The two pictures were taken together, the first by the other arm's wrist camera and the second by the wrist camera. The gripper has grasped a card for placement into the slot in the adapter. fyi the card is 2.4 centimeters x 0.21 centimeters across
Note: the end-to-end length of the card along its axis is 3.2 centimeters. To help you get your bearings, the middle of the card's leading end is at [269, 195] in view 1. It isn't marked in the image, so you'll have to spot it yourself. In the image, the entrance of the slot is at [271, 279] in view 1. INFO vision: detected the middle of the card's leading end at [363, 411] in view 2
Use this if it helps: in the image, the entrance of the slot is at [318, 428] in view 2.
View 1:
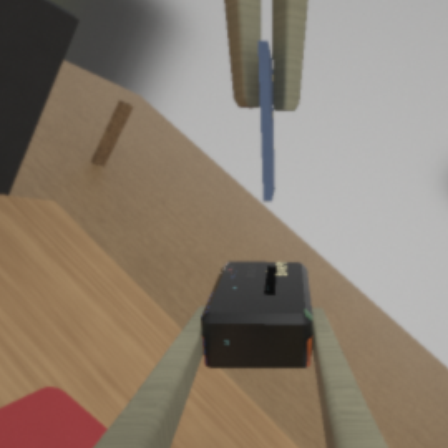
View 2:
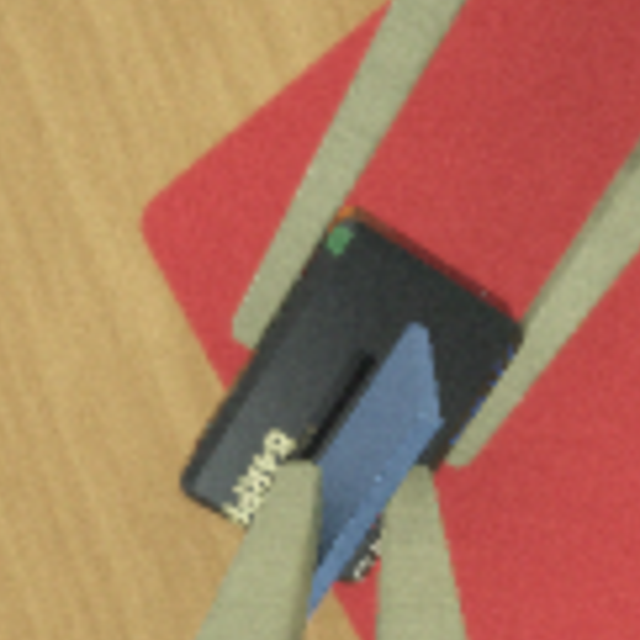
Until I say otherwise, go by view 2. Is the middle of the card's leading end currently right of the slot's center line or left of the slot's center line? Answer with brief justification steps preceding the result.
Leading end at [363, 411], slot at [318, 428]
Gap along the axis ≈ 28.3 mm
Pushed straight in, it lands at [364, 353]
Its miss has a component of 40.4 px right
Scale that way ≈ 7.43 px/mm
Offset = 40.4 / 7.43 = 5.4 mm
So: right

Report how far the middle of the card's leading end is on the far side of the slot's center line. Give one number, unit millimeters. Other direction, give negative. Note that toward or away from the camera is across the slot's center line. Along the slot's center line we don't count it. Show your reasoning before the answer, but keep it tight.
View 2: leading end at [363, 411], slot at [318, 428]
View 1: leading end at [269, 195], slot at [271, 279]
Let g be the gap along the axis, d the offset away from view 2's camera, and s the offset to the right in view 2
s ≈ 5.4 mm
In view 2 it looks -2.6 mm out along the axis: 0.29 g + 0.96 d - 0.05 s = -2.6
In view 1 it looks 21.9 mm out along the axis: 0.93 g + 0.33 d - 0.15 s = 21.9
Solving: g = 28.3 mm, d = -11.0 mm
So: -11.0

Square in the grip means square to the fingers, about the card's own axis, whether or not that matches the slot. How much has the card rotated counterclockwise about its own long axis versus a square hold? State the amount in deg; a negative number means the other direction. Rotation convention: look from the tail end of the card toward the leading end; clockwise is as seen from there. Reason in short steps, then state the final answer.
Across its leading end, its midline runs from [355, 406] to [371, 416]
Square in the fingers, that would run from [354, 411] to [372, 411]
So it's rolled about 32° clockwise
So: -32

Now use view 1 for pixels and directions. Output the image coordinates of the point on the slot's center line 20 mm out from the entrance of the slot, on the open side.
[270, 216]

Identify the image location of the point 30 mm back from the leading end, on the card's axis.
[266, 61]

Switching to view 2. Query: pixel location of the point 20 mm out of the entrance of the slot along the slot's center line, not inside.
[312, 475]

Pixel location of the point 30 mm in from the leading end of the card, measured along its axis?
[361, 514]

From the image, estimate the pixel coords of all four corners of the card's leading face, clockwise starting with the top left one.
[412, 321], [427, 330], [317, 497], [301, 489]

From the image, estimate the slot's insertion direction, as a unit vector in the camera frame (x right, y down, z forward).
[-0.12, -0.34, 0.93]

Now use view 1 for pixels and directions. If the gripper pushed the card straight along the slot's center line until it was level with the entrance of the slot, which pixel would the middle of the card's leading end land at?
[270, 294]

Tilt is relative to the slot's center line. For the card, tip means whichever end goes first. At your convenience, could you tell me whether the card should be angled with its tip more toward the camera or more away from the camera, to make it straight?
Away

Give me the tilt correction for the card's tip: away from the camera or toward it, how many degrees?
Away from the camera, 2°
